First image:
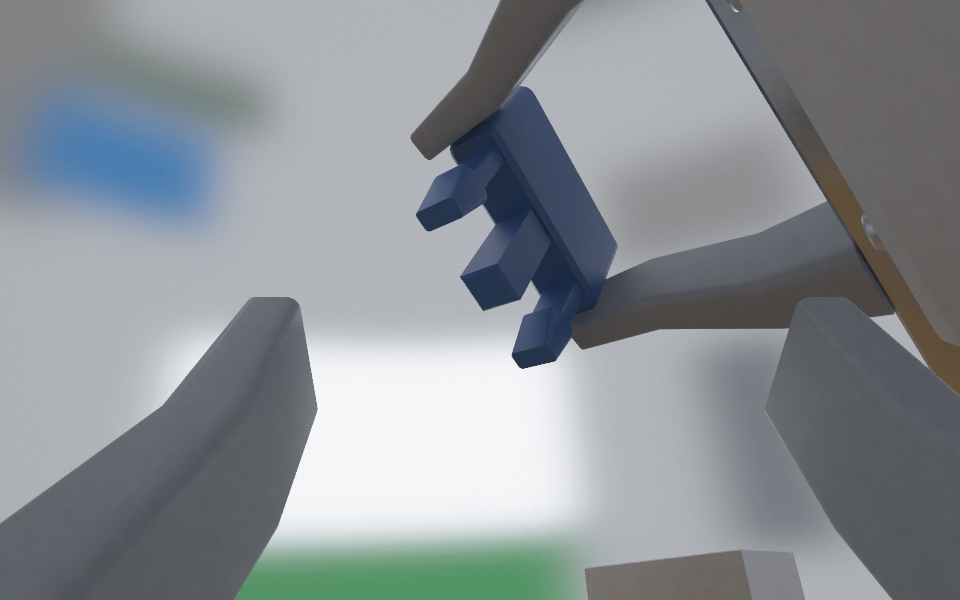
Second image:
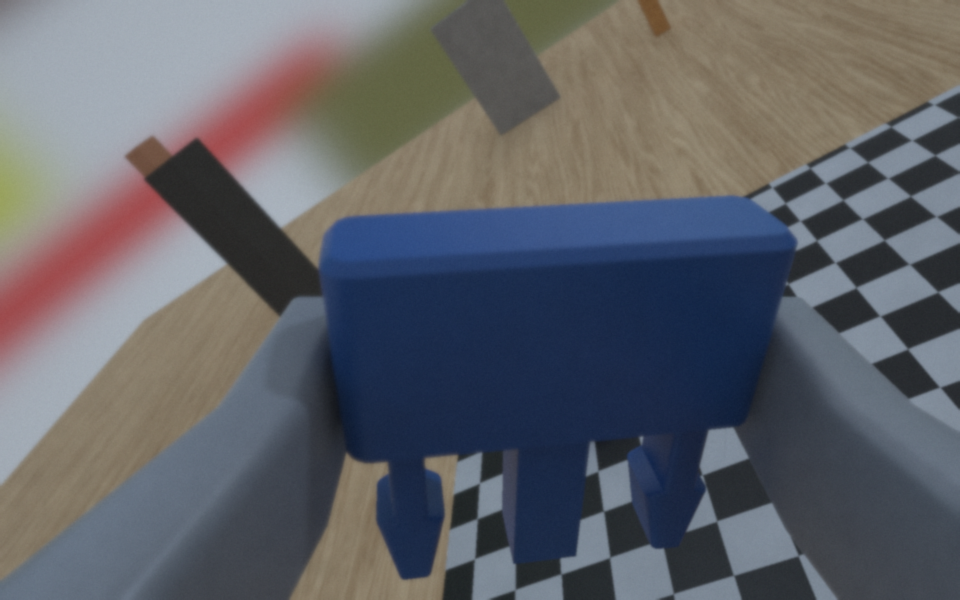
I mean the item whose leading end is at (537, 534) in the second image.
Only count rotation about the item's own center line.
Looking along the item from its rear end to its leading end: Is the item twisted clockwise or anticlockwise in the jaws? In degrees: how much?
Anticlockwise, 8 degrees
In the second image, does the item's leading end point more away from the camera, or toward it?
Away
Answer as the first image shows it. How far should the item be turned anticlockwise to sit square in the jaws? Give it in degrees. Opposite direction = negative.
8
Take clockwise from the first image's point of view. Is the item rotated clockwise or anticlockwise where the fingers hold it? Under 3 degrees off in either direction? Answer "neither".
Clockwise
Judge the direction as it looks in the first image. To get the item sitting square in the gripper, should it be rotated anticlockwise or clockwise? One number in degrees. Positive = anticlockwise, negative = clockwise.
8
